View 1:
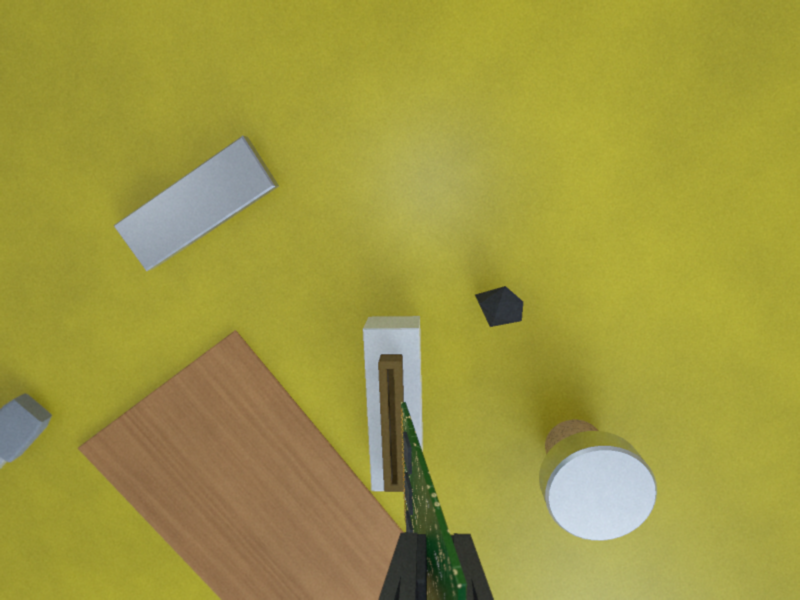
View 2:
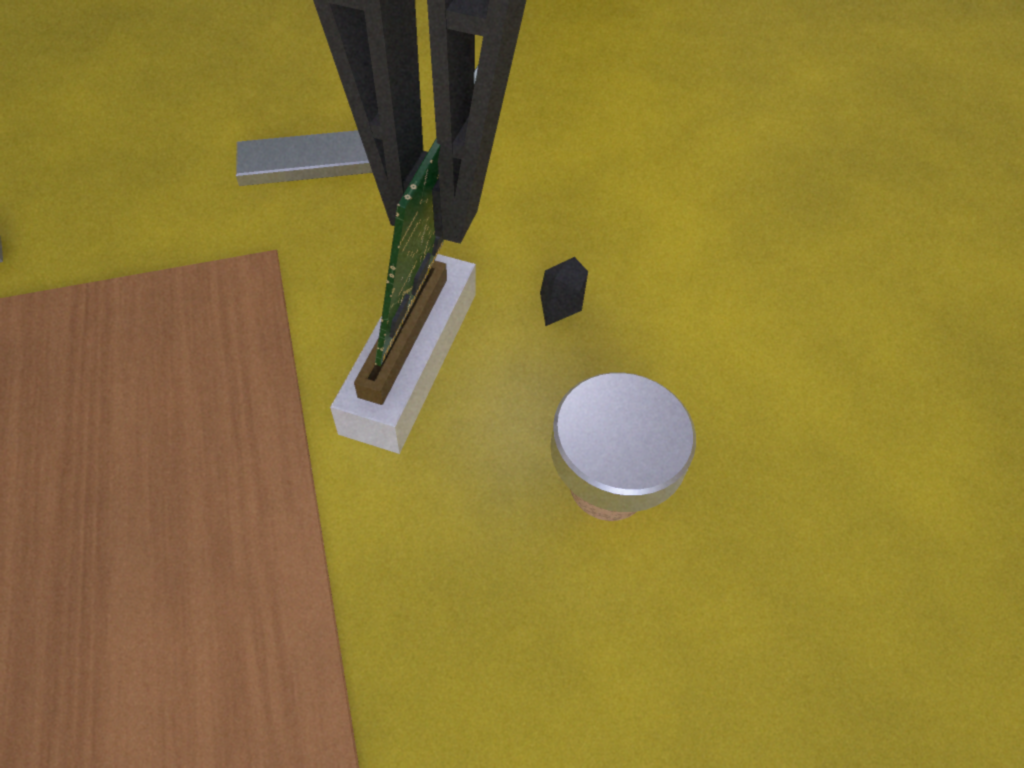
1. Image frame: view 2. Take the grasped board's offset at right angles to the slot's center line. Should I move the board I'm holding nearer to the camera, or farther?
I should move it farther.
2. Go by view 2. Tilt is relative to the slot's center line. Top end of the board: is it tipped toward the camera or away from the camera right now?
toward
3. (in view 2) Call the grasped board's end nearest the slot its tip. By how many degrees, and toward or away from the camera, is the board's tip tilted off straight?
9 degrees, away from the camera.
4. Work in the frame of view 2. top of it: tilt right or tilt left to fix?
left
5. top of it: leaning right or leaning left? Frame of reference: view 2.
right
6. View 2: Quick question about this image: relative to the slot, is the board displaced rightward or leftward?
It's displaced rightward.
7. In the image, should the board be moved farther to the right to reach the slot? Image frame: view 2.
No
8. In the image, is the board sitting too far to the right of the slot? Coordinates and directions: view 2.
Yes
